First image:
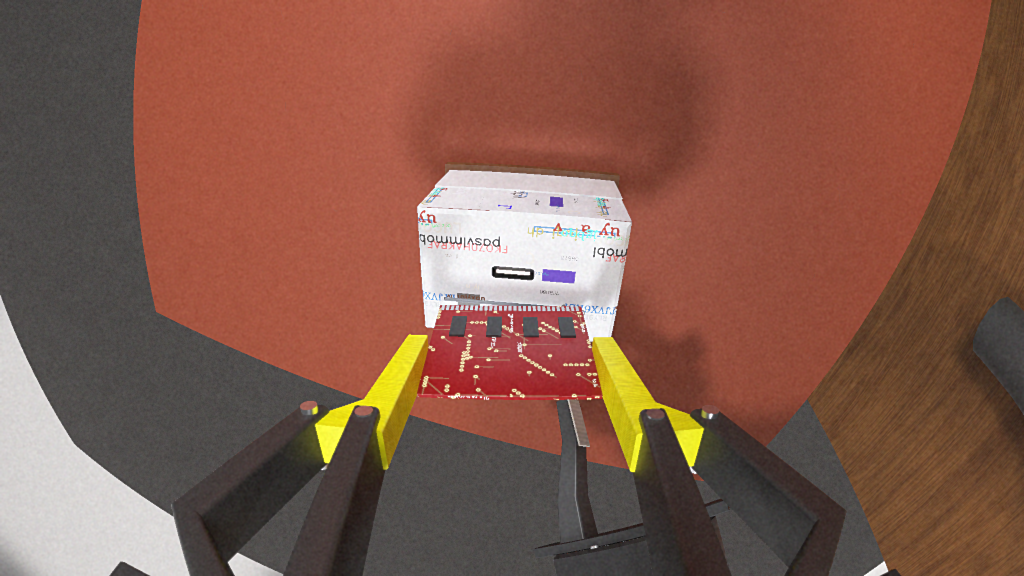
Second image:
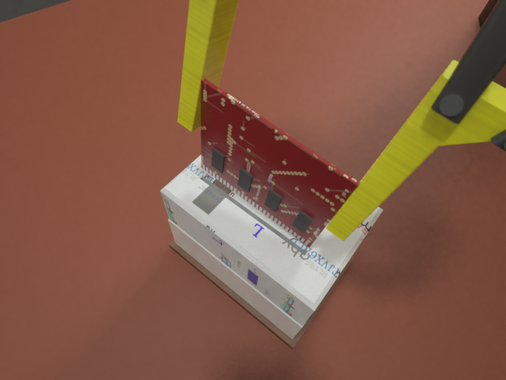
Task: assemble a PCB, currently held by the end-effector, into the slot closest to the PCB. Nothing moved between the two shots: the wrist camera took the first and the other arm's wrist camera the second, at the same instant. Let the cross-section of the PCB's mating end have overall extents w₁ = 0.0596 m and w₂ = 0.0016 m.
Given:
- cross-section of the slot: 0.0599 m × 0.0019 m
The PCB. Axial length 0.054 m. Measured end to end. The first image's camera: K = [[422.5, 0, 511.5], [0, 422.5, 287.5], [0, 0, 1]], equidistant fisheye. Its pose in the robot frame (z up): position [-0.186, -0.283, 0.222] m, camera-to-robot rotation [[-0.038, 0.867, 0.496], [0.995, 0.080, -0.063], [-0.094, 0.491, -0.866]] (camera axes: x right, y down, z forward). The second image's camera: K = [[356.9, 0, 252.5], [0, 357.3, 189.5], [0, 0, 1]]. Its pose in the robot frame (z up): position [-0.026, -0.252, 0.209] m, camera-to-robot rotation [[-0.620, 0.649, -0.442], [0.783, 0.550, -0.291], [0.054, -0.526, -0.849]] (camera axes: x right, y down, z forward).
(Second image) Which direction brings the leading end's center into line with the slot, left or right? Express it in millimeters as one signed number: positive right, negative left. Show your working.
Leading end at [254, 205], slot at [250, 212]
Gap along the axis ≈ 4.5 mm
Pushed straight in, it lands at [253, 209]
Its miss has a component of 2.3 px right
Scale that way ≈ 2.23 px/mm
Offset = 2.3 / 2.23 = 1.0 mm
=> -1.0
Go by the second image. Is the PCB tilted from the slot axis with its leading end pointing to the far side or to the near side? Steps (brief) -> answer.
If it were straight, the PCB would be seen about 30° from end-on
It's seen about 27° from end-on
Its tail end leans 30 - 27 = 3° to the near side, so its leading end points to the far side
=> Far side
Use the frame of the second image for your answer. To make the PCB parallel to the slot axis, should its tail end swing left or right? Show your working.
Leading end at [254, 205]
50 mm back along its center line: [274, 136]
If it were straight, that would be at [263, 128]
The difference has a component of 12.0 px right
At about 3.15 px/mm, that's 12.0 / 3.15 = 3.8 mm
Its tail end leans asin(3.8 / 50) = 4° that way, so its leading end points left
=> Left
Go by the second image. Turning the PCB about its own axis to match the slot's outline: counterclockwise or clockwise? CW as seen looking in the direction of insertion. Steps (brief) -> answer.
Across its leading end, its midline runs from [203, 167] to [308, 245]
Matched to the slot, that would run from [205, 166] to [307, 246]
So it's rolled about 2° counterclockwise
=> Clockwise
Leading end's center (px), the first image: [510, 307]
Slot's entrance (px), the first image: [511, 305]
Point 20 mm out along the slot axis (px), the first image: [506, 332]
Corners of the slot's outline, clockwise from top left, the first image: [445, 297], [579, 308], [578, 312], [445, 301]
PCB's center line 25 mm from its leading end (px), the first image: [510, 343]
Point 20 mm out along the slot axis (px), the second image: [253, 189]
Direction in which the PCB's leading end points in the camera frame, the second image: [-0.12, 0.47, 0.87]
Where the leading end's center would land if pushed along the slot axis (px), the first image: [511, 301]
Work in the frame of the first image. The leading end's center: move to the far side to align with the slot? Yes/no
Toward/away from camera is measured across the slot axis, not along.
Yes
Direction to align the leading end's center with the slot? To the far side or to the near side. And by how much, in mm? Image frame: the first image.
Far side, 1.9 mm
